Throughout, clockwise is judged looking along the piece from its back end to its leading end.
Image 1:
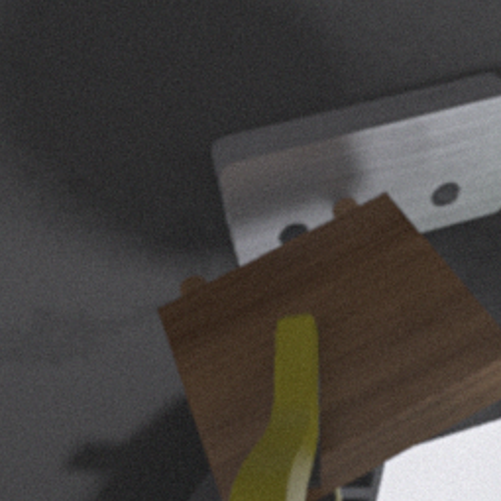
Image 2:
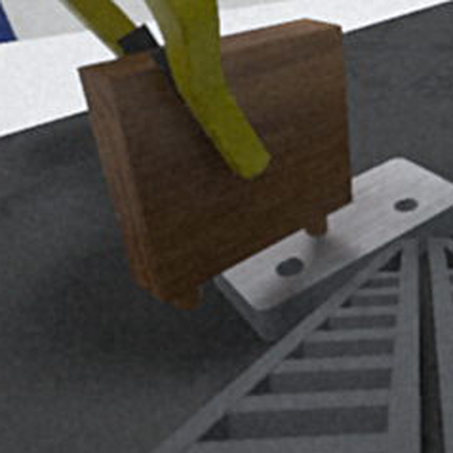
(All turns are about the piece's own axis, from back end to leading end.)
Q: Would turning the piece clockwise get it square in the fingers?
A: yes
